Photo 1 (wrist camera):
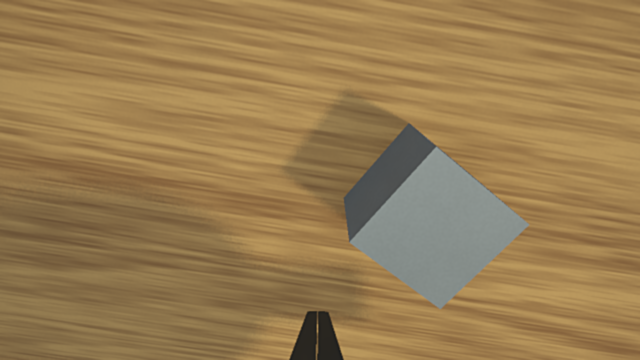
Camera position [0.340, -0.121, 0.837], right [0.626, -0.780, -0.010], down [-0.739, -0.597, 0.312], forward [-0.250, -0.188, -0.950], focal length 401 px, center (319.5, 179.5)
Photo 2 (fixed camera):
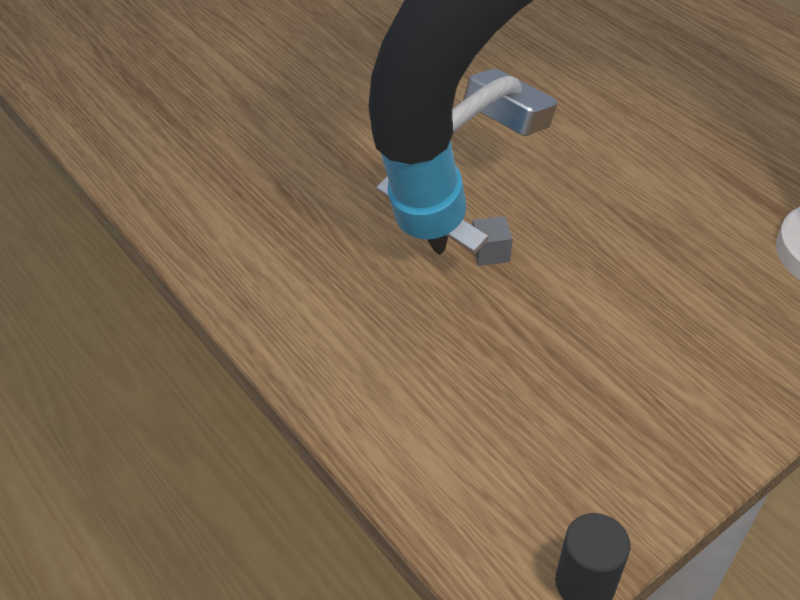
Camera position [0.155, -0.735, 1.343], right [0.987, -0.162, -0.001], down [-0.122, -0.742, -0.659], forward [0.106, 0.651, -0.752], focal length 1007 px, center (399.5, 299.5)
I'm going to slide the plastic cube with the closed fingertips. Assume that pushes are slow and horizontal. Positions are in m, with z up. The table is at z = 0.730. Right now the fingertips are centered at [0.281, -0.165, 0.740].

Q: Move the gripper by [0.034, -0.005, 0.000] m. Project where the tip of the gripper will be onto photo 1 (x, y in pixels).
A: [410, 243]

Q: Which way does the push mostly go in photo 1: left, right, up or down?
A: right

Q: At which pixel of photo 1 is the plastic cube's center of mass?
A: [423, 209]

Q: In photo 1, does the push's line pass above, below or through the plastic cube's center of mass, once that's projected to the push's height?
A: Below it

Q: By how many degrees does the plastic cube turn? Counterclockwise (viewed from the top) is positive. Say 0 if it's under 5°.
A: 17
